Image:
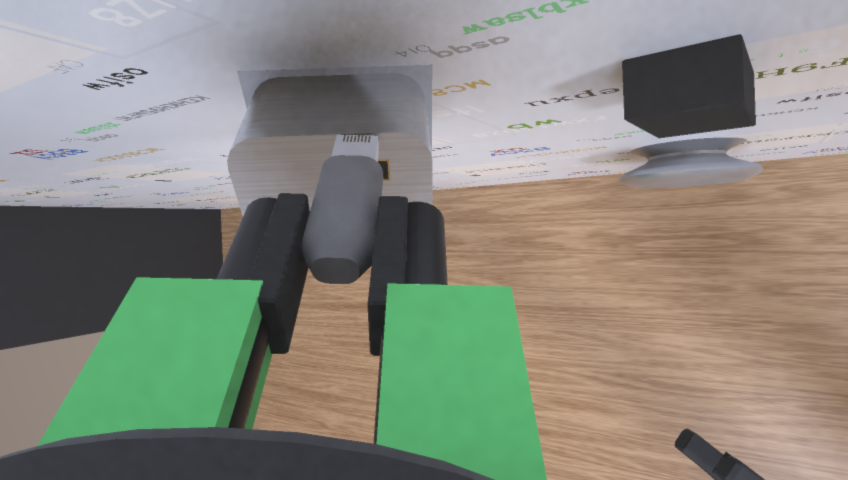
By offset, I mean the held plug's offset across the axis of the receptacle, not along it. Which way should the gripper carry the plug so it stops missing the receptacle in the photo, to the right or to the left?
It should carry it to the right.
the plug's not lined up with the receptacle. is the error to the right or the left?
to the left
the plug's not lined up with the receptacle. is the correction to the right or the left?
to the right
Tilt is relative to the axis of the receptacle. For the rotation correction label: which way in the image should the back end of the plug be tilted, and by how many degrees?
Right, 3°
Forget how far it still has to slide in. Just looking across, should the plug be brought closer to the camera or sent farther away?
farther away
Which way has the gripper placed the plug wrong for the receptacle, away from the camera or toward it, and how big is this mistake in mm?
Toward the camera, 11.2 mm.
